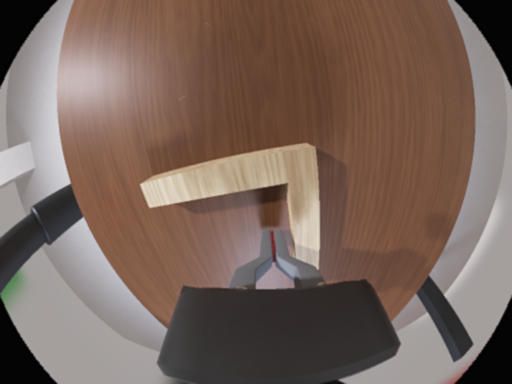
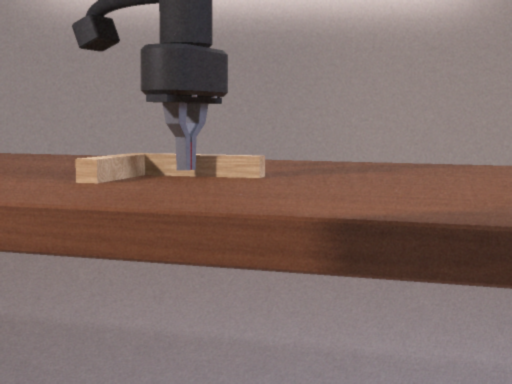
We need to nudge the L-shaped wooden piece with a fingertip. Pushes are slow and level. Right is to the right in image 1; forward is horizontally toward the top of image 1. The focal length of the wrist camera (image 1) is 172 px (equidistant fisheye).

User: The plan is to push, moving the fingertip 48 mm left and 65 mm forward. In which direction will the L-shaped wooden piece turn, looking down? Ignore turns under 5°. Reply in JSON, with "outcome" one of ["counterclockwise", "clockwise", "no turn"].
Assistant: {"outcome": "clockwise"}
